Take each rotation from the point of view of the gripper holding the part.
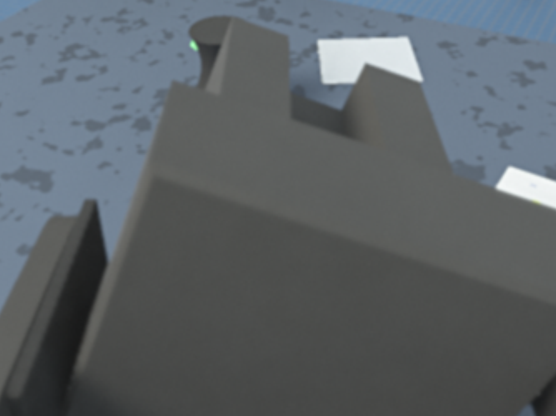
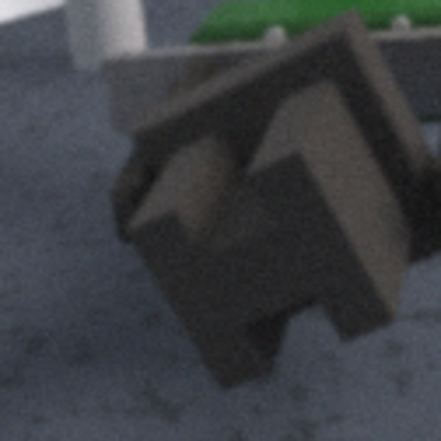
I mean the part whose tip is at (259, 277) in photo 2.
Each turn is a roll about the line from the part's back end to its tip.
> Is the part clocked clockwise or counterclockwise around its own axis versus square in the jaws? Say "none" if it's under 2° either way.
Clockwise
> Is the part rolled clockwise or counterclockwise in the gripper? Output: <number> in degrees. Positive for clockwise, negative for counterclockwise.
22
